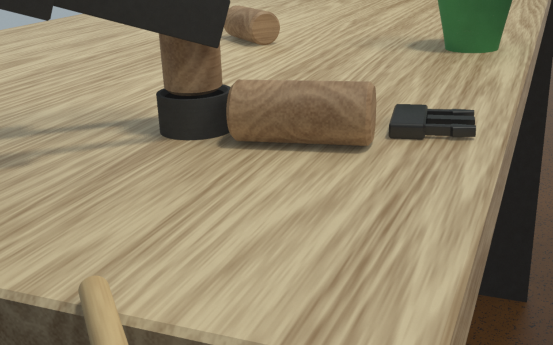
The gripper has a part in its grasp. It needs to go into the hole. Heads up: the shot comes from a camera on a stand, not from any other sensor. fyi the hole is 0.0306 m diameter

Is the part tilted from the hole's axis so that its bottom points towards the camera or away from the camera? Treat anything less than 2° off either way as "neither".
Away
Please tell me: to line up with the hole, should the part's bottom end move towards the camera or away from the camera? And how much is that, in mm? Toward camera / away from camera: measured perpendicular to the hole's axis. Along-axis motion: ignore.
Unclear from this view: probably between 8.0 mm towards and 2.0 mm away. I'd look again from closer, or from another side.
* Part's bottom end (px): [193, 88]
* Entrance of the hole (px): [194, 91]
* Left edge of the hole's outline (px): [164, 93]
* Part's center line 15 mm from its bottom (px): [191, 59]
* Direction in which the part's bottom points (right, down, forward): [0.03, 0.92, 0.40]
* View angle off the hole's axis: 77°
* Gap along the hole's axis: 1.2 mm
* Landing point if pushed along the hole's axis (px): [193, 90]
